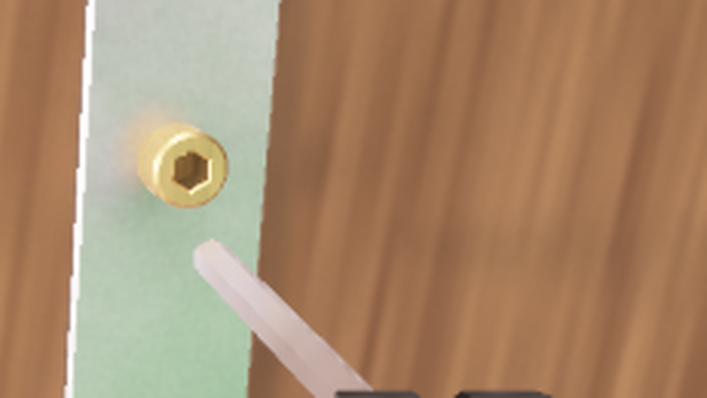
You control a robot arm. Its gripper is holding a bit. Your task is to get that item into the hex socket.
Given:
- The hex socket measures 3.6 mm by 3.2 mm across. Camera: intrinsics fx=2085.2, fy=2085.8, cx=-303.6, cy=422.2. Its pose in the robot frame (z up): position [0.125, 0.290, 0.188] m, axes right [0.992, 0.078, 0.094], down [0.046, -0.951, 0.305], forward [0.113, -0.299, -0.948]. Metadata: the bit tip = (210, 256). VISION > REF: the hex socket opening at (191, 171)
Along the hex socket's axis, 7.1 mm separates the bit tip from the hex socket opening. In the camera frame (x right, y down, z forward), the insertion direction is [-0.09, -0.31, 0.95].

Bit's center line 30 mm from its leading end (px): (305, 353)
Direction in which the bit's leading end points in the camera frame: [0.00, -0.31, 0.95]
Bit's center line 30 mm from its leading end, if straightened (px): (343, 350)
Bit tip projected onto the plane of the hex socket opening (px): (185, 238)
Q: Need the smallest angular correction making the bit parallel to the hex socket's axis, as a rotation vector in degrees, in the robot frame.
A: [-1, 5, 0]
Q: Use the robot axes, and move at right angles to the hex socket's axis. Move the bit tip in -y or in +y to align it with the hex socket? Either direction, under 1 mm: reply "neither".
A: +y
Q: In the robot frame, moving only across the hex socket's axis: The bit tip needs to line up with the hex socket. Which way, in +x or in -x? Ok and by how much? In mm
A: 0 mm
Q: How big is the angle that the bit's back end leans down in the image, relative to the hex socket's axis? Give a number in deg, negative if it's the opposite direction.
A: 1
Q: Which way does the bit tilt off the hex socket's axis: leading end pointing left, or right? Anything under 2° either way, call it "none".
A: Right
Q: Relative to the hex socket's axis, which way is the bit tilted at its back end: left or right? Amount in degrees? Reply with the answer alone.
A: Left, 5°
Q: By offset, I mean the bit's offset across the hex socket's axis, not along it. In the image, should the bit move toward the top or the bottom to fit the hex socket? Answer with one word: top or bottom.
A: top
